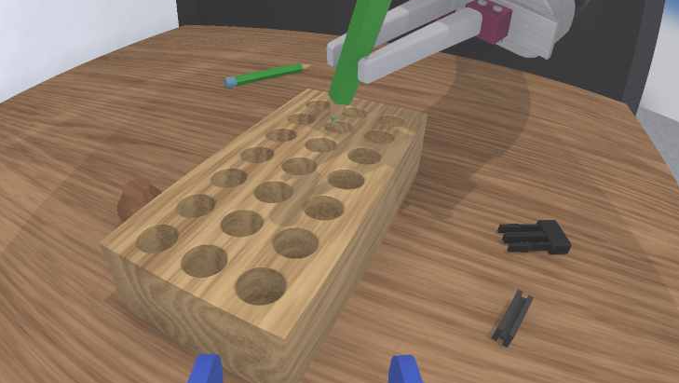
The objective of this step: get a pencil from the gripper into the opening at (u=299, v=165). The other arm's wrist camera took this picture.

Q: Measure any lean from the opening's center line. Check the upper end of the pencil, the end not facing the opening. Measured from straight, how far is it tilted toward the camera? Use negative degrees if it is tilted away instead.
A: 26°
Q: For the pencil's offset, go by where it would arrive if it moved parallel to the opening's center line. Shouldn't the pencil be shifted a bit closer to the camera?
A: No
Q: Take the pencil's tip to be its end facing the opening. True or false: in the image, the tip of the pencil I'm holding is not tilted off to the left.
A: False
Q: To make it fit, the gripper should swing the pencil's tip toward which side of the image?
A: Right
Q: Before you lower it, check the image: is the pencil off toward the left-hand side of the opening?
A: No
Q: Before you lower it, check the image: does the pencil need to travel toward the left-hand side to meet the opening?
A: Yes
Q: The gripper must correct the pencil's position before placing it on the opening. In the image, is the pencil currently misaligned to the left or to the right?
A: To the right
